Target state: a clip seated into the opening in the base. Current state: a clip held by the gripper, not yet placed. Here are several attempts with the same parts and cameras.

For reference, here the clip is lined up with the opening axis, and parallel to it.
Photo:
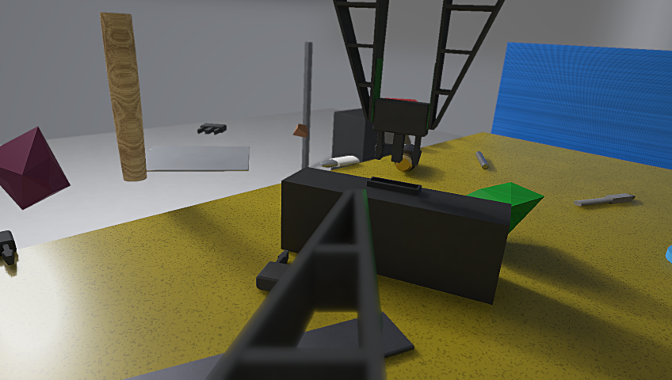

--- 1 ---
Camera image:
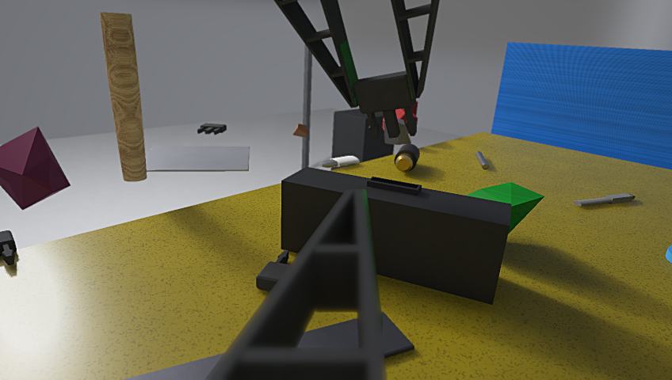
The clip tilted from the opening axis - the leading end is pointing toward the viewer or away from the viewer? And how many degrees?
away, 13 degrees
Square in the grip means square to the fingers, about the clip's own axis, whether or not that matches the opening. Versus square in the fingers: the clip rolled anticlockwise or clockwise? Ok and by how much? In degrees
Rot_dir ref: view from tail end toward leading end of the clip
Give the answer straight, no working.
0 degrees
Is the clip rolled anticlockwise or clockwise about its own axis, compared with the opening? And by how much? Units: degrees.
0 degrees
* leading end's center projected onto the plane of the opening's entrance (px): (390, 182)

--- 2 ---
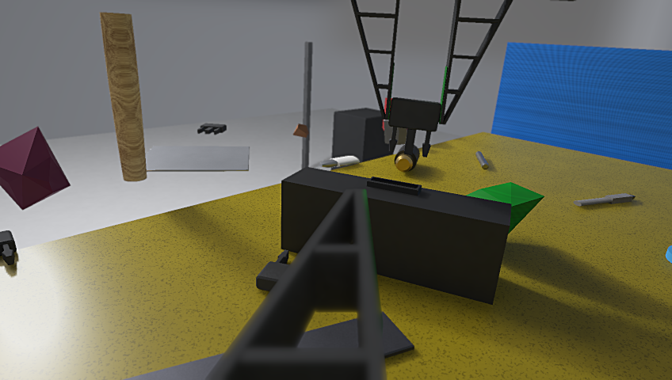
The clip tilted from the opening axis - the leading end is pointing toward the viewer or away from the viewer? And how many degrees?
toward, 2 degrees
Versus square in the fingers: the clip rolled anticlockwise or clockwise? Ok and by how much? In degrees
0 degrees
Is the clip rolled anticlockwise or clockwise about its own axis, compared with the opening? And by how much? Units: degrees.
anticlockwise, 14 degrees
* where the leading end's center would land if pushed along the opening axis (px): (406, 168)

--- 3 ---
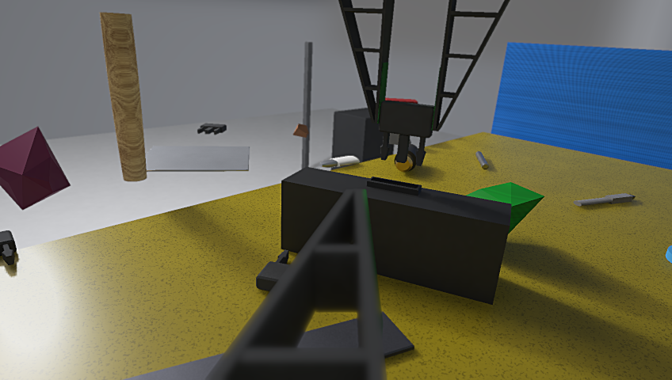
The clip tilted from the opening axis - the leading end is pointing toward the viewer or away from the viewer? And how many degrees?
toward, 1 degree
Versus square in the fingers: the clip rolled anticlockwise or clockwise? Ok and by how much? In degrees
0 degrees
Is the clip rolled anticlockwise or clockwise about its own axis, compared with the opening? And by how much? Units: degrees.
anticlockwise, 2 degrees
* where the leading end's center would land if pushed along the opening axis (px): (399, 178)

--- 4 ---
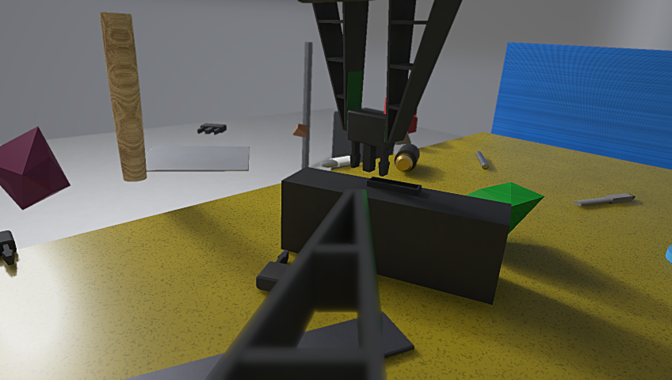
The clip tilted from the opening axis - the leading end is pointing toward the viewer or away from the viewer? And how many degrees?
away, 2 degrees
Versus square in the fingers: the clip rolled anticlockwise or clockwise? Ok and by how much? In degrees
anticlockwise, 8 degrees
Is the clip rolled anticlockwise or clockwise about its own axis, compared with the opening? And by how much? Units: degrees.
clockwise, 19 degrees
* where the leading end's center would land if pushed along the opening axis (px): (368, 178)

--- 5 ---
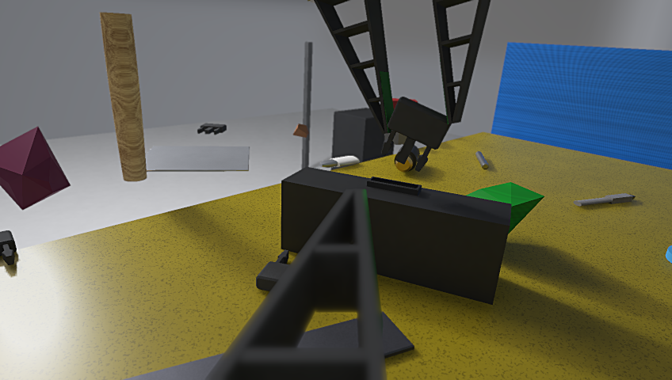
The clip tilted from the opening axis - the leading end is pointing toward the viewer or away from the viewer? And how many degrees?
away, 14 degrees
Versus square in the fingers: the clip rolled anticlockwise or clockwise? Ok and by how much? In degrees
anticlockwise, 8 degrees
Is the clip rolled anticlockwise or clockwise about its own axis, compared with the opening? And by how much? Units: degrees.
anticlockwise, 5 degrees
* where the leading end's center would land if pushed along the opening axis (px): (398, 182)
